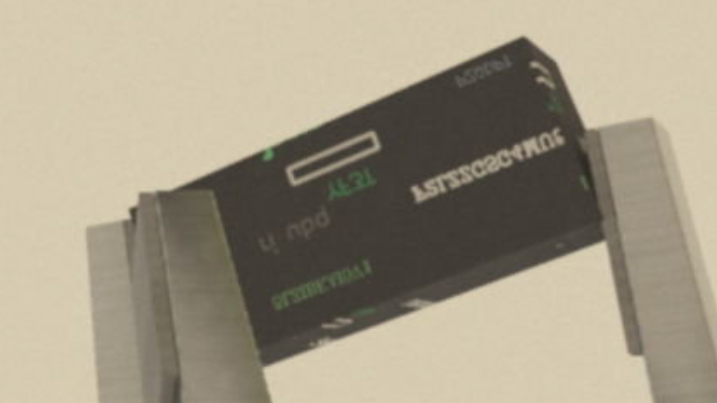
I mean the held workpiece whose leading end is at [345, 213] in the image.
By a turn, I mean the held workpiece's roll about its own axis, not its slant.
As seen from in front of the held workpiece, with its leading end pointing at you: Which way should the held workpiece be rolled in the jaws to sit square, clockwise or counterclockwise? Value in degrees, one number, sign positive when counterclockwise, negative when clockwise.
-12

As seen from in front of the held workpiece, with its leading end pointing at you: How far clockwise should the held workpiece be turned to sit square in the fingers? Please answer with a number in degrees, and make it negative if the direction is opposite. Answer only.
+12

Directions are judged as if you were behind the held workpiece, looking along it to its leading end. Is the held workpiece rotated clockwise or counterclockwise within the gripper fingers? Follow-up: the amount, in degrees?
12 deg clockwise

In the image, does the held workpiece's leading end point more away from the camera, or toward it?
toward

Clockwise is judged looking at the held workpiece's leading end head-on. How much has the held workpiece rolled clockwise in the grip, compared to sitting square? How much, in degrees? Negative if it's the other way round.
-12
